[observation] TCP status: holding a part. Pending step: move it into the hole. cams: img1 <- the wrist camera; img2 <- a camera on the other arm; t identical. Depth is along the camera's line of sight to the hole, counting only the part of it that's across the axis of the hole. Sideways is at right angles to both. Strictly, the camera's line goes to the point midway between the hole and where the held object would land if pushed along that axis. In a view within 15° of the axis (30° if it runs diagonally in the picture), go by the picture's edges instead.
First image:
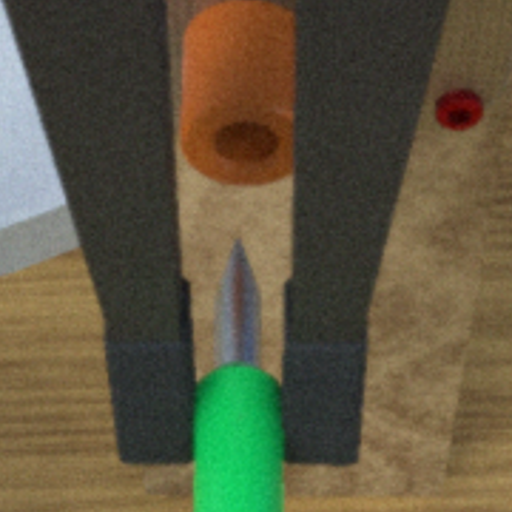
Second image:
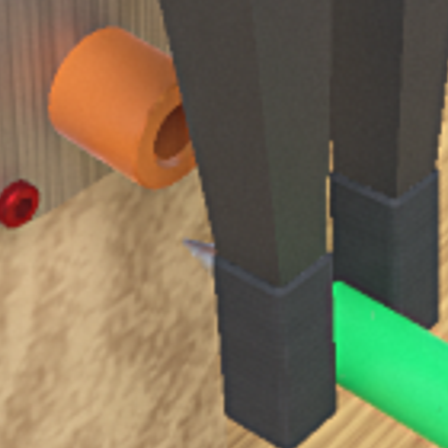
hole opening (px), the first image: x=245, y=147
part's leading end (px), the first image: x=237, y=240
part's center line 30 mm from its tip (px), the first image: x=238, y=466
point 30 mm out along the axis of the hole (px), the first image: x=242, y=389
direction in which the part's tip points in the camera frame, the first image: [-0.01, -0.91, 0.41]
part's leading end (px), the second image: x=185, y=241
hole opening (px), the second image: x=179, y=134
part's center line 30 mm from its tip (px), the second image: x=394, y=365
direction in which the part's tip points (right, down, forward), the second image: [-0.76, -0.34, 0.55]
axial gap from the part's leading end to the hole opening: 2.1 mm
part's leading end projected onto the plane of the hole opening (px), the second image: x=172, y=233
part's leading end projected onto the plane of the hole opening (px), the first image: x=238, y=225
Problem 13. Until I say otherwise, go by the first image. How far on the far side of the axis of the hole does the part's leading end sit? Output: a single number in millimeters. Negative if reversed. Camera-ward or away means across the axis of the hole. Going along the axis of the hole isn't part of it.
14.0
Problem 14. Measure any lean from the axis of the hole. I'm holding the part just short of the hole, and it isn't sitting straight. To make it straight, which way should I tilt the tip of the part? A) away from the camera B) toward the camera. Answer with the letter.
B
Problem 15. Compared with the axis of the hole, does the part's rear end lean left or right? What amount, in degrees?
right, 1°
